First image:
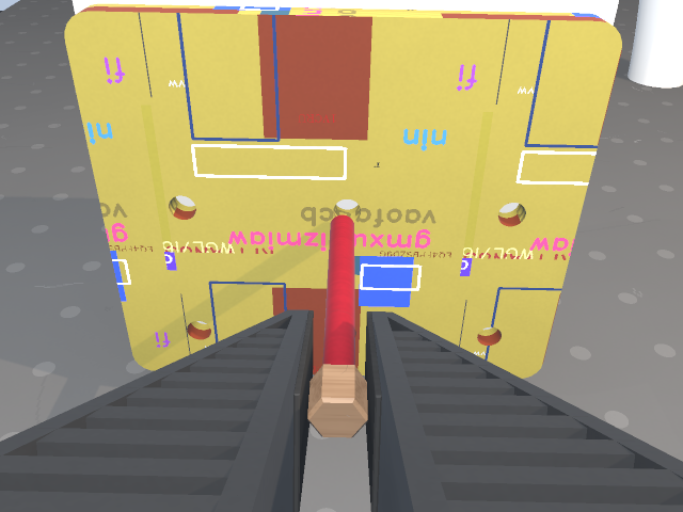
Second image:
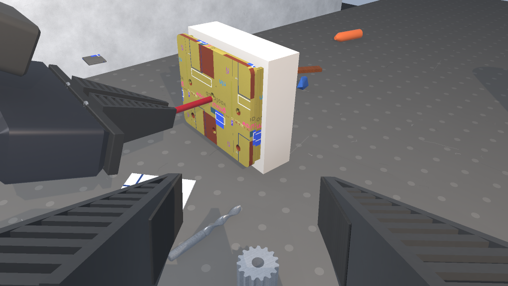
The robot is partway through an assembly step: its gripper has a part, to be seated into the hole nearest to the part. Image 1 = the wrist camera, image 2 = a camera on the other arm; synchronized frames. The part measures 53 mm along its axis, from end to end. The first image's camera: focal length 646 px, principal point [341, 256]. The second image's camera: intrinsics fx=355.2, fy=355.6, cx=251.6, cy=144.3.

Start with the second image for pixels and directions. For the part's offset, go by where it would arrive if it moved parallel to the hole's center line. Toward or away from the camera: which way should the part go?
Toward the camera
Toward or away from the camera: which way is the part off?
Away from the camera
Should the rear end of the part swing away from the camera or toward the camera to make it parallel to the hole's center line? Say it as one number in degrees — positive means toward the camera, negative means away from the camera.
0
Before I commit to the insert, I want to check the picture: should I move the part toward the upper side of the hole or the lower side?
Move it toward the upper side in the picture.
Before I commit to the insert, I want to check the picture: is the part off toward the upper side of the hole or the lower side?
It's off toward the lower side in the picture.
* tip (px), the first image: [342, 225]
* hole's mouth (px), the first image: [347, 211]
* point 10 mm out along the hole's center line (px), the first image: [346, 236]
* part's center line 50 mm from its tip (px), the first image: [338, 404]
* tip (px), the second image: [210, 98]
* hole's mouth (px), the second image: [212, 95]
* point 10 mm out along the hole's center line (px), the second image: [202, 99]
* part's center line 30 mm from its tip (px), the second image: [178, 109]
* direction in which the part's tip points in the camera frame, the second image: [0.77, -0.34, 0.54]
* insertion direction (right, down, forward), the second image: [0.77, -0.34, 0.54]
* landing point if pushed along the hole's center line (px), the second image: [211, 98]
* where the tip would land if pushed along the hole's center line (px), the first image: [342, 222]
